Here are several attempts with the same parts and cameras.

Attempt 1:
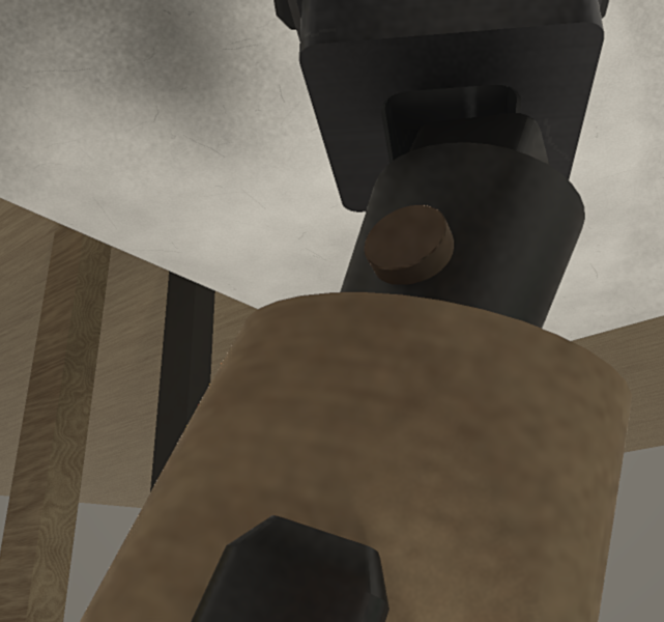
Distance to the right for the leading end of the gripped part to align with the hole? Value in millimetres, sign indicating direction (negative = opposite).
-3
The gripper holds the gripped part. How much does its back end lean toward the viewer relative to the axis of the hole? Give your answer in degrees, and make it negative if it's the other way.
12.0
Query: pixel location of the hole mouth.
(451, 135)
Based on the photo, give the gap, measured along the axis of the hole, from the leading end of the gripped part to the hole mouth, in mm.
4 mm

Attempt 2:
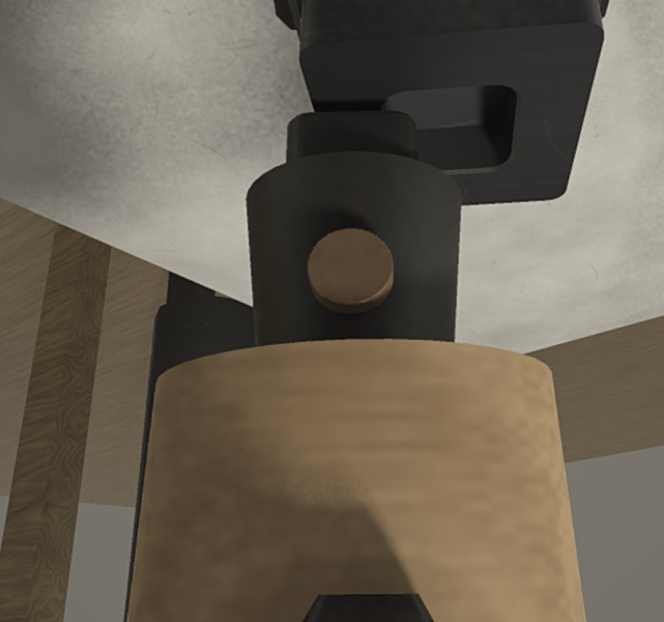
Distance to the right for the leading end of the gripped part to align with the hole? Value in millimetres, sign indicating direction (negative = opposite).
9
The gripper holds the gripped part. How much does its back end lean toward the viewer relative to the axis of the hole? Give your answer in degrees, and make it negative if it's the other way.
0.2
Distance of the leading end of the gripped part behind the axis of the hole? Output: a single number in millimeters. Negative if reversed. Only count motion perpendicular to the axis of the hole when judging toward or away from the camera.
0
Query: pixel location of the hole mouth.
(451, 135)
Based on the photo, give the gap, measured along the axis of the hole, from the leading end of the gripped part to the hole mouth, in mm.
2 mm

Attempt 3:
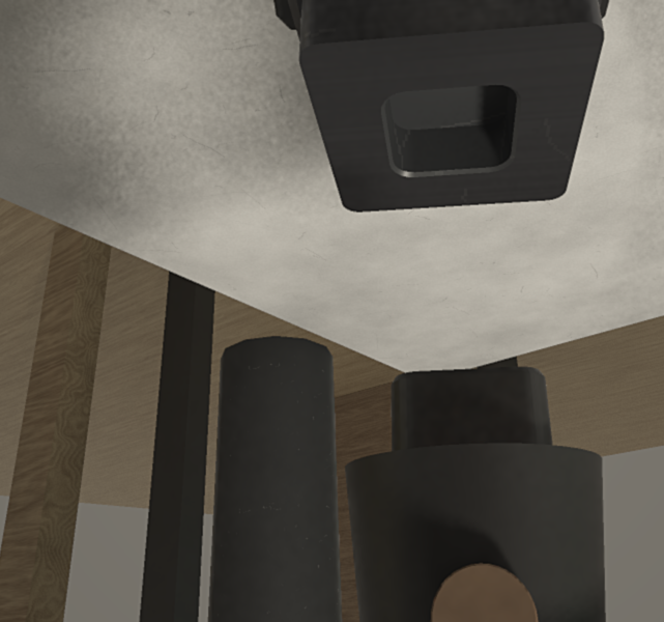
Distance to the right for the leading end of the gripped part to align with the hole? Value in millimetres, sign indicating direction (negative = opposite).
0
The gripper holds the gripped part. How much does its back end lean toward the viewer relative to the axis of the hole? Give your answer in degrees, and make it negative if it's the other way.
0.0
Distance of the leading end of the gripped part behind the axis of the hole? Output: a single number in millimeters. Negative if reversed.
0
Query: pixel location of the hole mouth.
(451, 135)
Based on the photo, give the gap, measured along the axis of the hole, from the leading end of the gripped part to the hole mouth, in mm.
25 mm

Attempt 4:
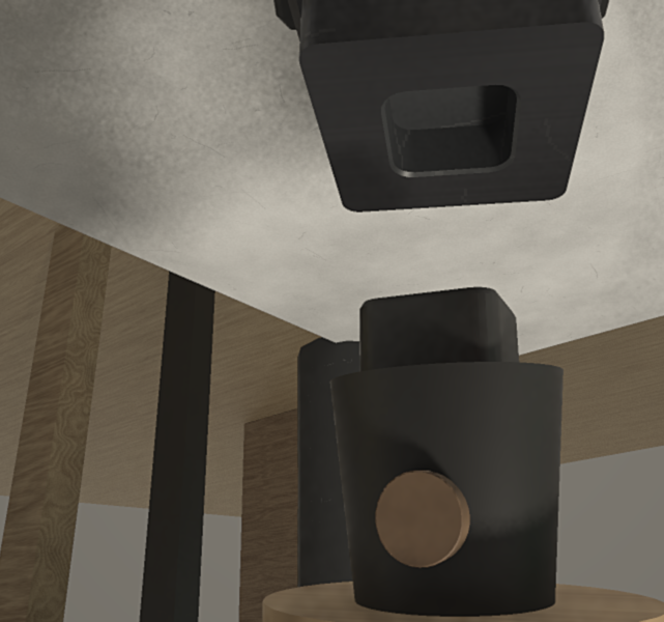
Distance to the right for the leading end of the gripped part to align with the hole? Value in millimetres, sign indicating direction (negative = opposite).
2
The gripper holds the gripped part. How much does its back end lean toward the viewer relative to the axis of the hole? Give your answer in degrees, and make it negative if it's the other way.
-10.4
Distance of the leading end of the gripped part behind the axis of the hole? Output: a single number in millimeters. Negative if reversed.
0
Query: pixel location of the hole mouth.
(451, 135)
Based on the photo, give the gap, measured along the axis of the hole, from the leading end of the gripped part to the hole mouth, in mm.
18 mm

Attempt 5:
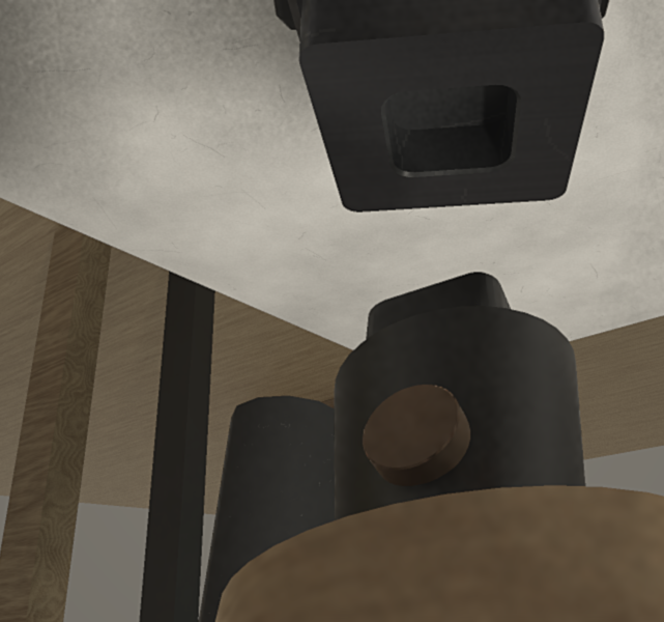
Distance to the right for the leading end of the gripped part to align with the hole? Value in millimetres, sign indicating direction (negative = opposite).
1
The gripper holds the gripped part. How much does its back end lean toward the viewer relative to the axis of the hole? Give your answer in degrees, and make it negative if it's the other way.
26.1
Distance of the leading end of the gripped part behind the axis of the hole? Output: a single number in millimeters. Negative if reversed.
1
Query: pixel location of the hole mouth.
(451, 135)
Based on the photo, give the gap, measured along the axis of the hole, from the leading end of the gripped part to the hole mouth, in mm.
19 mm

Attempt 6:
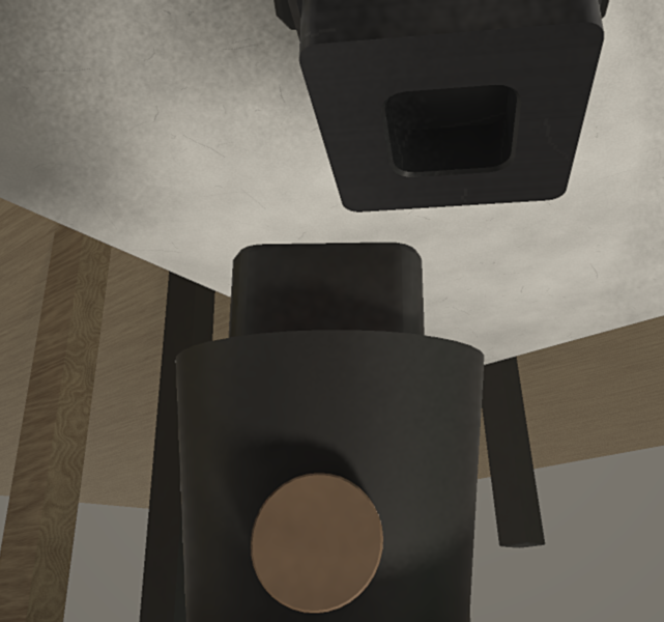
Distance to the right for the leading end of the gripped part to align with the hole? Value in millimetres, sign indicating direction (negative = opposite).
9
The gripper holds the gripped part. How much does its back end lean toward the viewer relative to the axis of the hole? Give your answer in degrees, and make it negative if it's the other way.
-6.5
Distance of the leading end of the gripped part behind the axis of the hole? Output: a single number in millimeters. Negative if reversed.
-12
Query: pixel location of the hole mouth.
(451, 135)
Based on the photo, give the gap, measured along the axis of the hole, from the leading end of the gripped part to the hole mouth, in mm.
21 mm

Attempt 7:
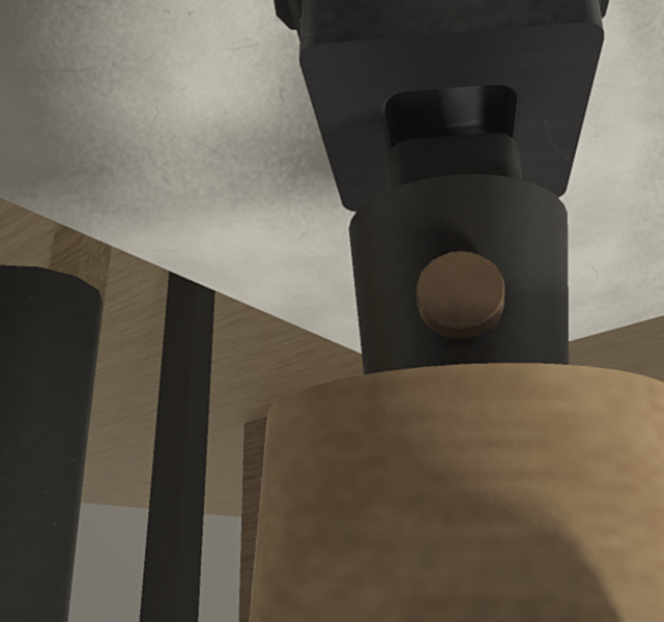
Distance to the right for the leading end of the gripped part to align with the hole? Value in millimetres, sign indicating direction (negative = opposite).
0
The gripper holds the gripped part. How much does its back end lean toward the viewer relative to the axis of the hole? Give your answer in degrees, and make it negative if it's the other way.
3.5
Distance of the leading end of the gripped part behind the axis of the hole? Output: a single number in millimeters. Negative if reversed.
0
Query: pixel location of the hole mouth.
(451, 135)
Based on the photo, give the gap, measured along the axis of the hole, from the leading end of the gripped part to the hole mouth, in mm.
5 mm
